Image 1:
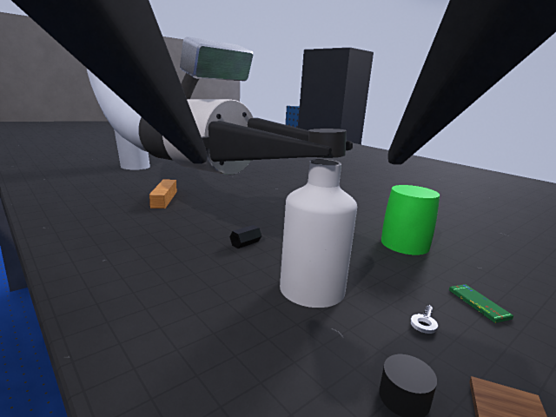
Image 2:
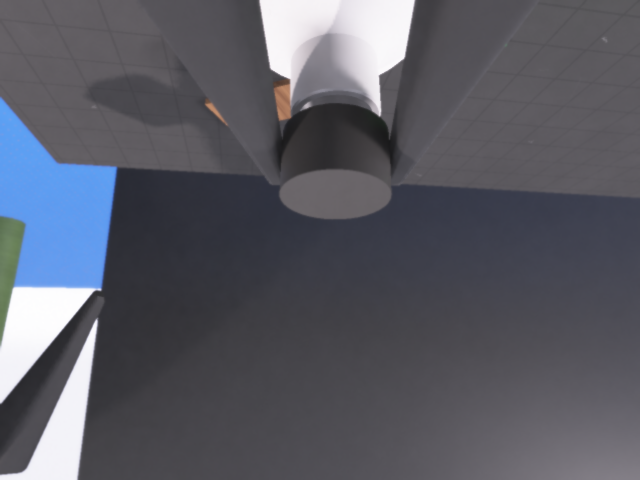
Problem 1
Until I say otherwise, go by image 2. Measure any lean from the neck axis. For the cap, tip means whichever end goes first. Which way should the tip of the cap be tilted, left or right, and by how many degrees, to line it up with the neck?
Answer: Left, 2 degrees

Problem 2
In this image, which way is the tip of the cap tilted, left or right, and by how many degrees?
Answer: Right, 2 degrees

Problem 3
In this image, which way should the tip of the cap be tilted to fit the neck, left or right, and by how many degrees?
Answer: Left, 2 degrees

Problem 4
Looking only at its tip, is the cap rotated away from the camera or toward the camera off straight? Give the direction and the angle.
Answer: Away from the camera, 4°

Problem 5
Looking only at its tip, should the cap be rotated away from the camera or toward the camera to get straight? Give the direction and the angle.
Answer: Toward the camera, 4°

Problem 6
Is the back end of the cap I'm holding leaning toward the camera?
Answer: Yes.
